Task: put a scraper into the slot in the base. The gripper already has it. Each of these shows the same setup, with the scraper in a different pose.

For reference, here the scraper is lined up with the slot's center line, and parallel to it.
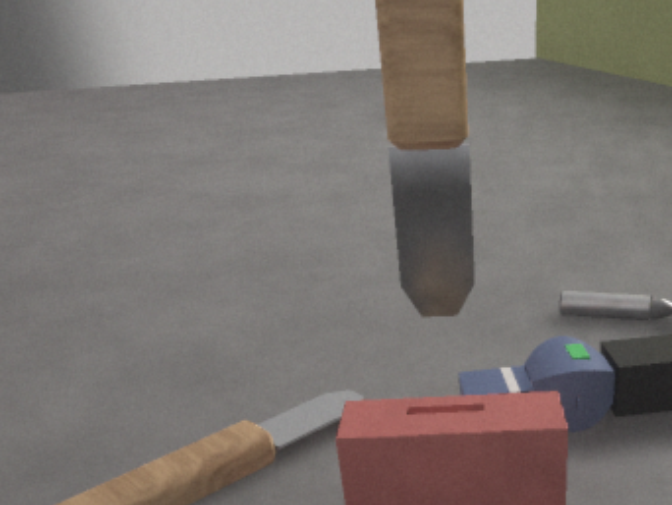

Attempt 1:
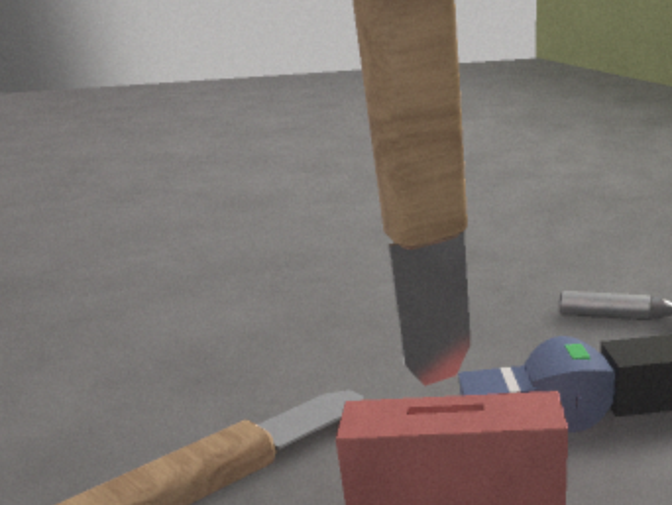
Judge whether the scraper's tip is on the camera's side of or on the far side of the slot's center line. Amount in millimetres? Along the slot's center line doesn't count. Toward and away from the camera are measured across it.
Camera's side, 3 mm
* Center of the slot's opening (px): (445, 409)

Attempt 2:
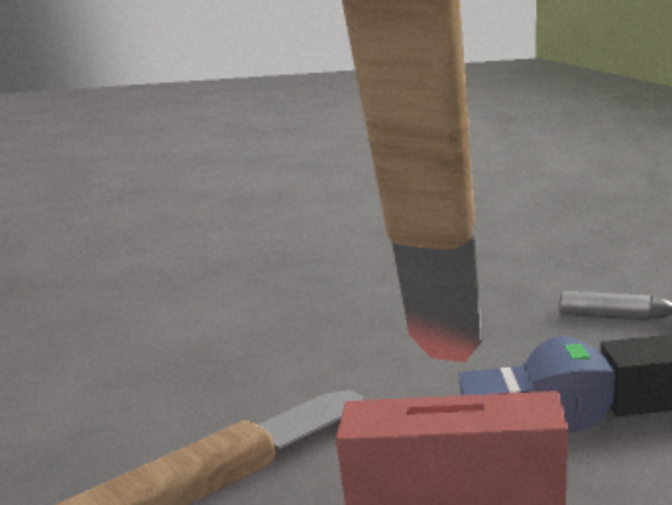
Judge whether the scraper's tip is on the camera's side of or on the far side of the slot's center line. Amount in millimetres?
Camera's side, 3 mm
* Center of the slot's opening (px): (445, 409)

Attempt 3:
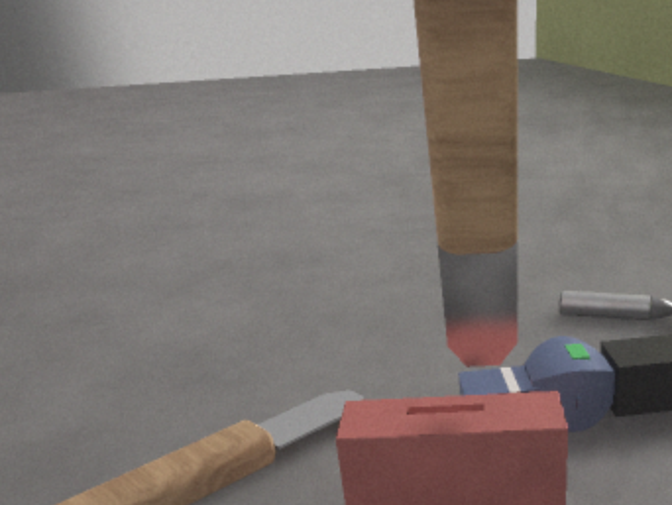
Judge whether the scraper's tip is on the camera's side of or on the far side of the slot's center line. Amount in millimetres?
Far side, 4 mm
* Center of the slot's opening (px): (445, 409)

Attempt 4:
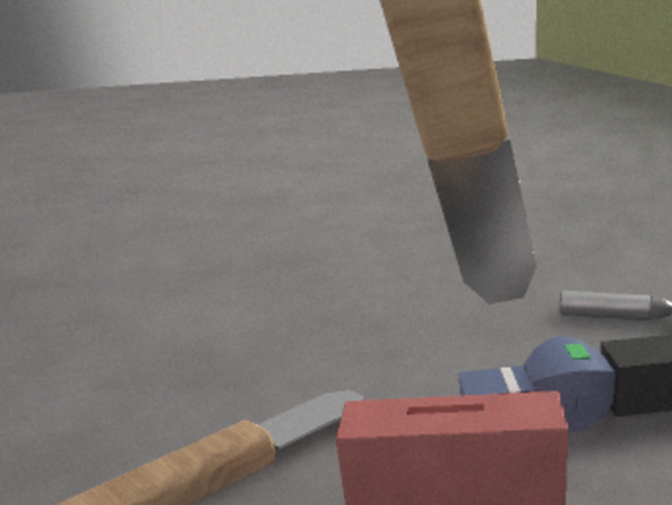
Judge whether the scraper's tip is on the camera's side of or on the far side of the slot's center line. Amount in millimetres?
Far side, 1 mm
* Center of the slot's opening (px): (445, 409)

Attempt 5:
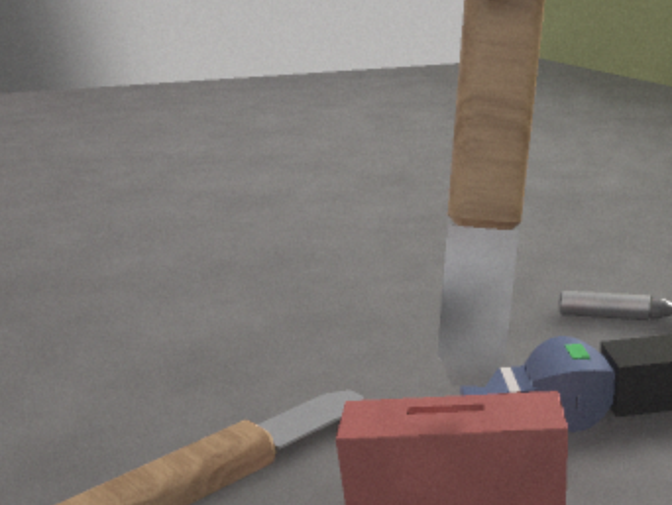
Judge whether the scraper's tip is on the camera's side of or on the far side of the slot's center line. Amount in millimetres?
0 mm
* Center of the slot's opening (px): (445, 409)

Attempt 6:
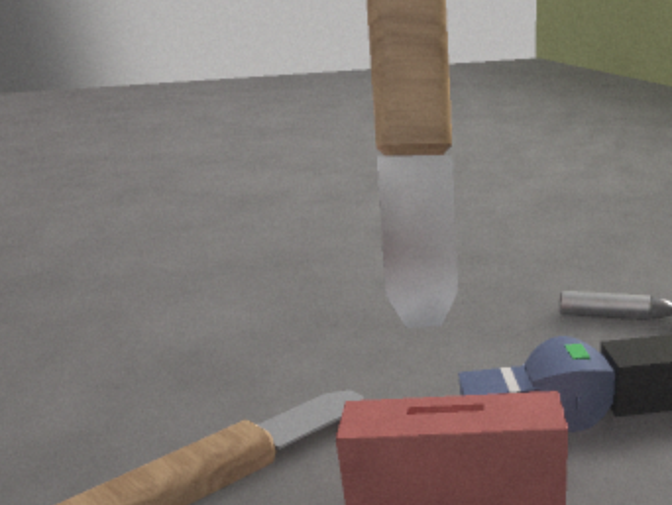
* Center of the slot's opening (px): (445, 409)

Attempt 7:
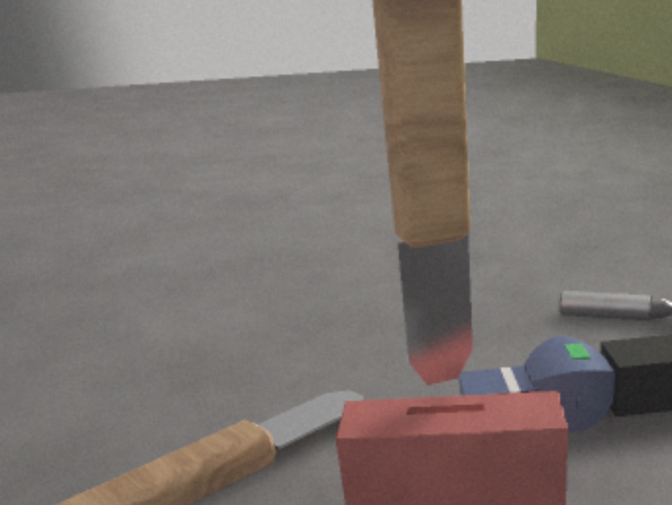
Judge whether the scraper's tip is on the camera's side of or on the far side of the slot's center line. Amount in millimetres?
Far side, 7 mm
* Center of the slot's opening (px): (445, 409)
